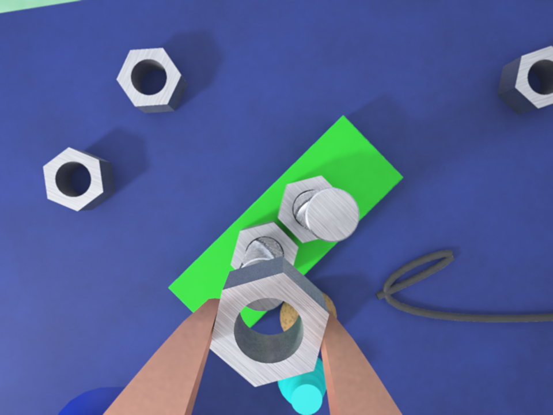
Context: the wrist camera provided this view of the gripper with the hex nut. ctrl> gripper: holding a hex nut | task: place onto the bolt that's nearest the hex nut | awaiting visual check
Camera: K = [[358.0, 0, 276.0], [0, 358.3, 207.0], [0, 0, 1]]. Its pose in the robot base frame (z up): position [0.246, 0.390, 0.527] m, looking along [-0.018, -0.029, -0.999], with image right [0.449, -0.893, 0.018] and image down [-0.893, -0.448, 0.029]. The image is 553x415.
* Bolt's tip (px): (261, 284)
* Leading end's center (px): (269, 306)
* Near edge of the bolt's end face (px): (263, 259)
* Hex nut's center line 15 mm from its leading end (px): (269, 323)
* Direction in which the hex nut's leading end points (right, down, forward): [0.00, -0.15, 0.99]

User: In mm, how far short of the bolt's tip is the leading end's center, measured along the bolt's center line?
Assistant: Can't tell exactly from nearly end-on: probably 0 to 15 mm. A look from the side would settle it.
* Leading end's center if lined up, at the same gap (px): (261, 288)
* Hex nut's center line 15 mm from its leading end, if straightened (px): (269, 319)
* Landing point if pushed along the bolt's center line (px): (269, 302)

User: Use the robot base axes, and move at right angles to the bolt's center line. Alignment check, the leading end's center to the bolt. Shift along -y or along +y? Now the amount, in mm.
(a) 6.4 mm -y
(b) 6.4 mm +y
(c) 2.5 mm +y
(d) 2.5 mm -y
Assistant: b

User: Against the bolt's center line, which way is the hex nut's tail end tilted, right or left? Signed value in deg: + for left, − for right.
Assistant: +0.6

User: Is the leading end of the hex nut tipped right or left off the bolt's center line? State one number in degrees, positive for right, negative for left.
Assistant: +0.6

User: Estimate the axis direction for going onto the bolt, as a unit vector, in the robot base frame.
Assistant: [0.00, 0.00, -1.00]

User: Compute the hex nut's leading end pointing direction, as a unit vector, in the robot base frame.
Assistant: [0.12, 0.04, -0.99]

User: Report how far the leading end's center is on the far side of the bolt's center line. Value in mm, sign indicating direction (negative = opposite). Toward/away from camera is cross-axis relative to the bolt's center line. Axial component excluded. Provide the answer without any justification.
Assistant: +7.5

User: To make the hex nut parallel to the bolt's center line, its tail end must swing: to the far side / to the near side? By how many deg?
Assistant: 7.1 deg to the near side

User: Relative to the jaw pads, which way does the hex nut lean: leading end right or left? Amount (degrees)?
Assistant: 0.1 deg right

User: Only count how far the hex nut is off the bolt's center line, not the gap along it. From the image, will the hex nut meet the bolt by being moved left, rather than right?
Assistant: Yes

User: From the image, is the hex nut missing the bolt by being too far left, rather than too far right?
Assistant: No
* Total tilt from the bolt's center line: 7.1 deg
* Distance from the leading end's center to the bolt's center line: 8.3 mm
